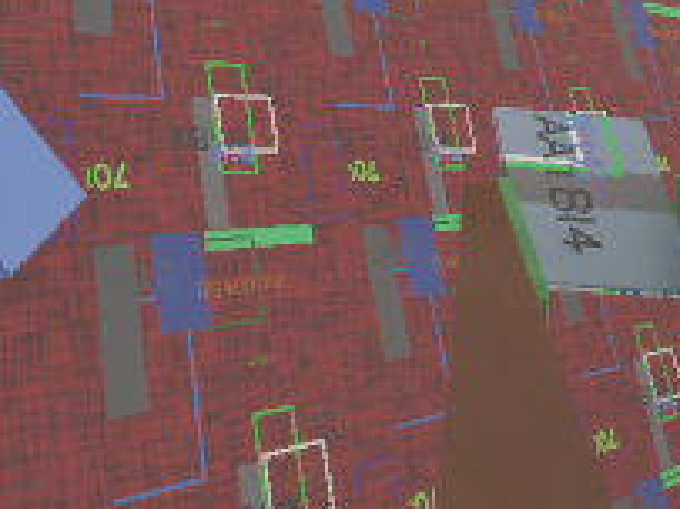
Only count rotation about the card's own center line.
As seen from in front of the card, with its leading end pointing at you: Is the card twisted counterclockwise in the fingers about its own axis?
Yes
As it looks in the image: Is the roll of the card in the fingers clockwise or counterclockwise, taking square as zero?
Clockwise
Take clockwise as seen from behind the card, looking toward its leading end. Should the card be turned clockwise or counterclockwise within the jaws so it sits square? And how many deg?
8° counterclockwise
